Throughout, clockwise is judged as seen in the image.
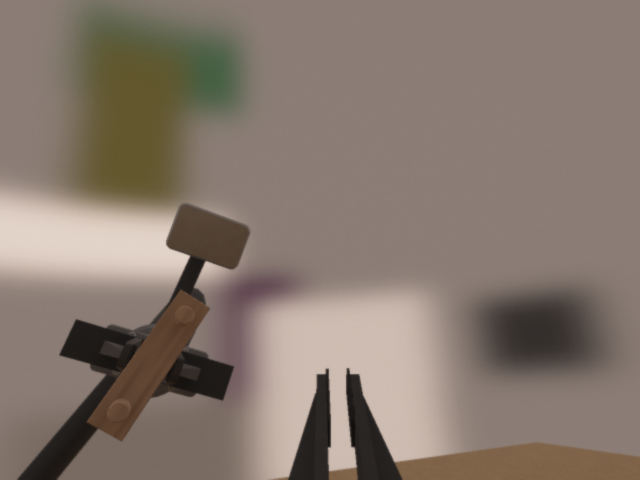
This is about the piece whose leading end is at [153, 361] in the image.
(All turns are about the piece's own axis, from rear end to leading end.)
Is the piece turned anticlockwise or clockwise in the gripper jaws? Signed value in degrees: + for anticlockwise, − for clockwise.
-14
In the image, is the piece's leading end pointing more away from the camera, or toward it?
Toward
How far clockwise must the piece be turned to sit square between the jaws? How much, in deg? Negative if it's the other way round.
-14
